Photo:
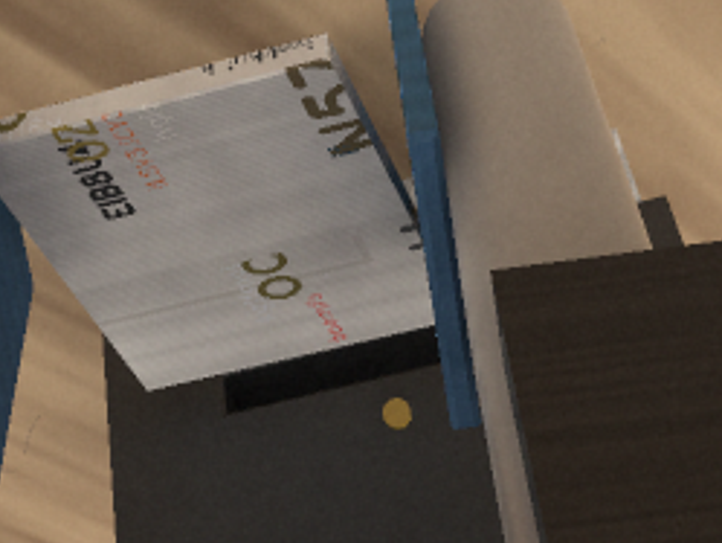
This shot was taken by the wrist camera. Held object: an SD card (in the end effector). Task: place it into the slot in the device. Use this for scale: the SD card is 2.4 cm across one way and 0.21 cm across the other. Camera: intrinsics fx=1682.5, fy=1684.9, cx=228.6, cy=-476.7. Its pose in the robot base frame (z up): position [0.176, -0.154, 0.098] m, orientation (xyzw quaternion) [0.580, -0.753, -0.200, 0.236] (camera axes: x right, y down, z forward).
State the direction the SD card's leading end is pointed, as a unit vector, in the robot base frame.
[-0.99, -0.12, 0.02]
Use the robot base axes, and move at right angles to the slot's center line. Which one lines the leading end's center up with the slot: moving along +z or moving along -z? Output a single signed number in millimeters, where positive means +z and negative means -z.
0.3
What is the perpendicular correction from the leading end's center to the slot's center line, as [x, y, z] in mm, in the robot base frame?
[0.0, -5.6, 0.3]
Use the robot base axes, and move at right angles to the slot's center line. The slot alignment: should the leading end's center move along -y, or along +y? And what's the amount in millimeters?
-y, 5.6 mm
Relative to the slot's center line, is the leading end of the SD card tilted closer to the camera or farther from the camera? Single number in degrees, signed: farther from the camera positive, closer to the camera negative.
-2
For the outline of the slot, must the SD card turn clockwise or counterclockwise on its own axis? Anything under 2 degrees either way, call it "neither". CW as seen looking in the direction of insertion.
Counterclockwise
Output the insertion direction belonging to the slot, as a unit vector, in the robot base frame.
[-1.00, 0.00, 0.00]
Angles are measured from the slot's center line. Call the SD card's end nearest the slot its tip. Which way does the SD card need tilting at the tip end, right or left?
Left
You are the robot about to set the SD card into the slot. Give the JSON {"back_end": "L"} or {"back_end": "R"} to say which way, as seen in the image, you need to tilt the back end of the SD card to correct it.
{"back_end": "R"}
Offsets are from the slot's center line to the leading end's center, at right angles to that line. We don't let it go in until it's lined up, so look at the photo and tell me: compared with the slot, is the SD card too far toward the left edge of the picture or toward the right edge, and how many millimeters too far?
Toward the left edge, 5.4 mm
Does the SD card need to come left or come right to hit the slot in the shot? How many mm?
Right, 5.4 mm
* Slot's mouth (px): [384, 354]
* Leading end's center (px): [301, 342]
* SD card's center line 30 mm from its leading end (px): [156, 110]
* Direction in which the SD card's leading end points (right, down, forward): [0.33, 0.76, 0.56]
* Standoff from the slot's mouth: 3.8 mm
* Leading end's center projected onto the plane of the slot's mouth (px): [311, 367]
